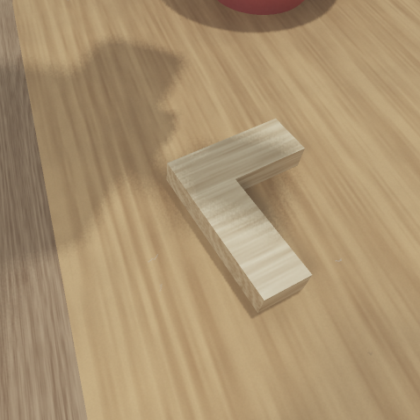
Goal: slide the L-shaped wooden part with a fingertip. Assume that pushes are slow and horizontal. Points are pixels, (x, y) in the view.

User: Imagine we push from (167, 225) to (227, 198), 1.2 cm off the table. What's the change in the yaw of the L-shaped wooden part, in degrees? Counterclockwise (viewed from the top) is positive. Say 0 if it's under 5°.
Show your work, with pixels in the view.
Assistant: In the view, it goes mostly right.
The center of mass is at (239, 197). Projected to the push's height, it's at (240, 193).
The push's line passes through the center of mass.
Pushing right, through the center of mass, slides it with almost no turn.
Answer: 0
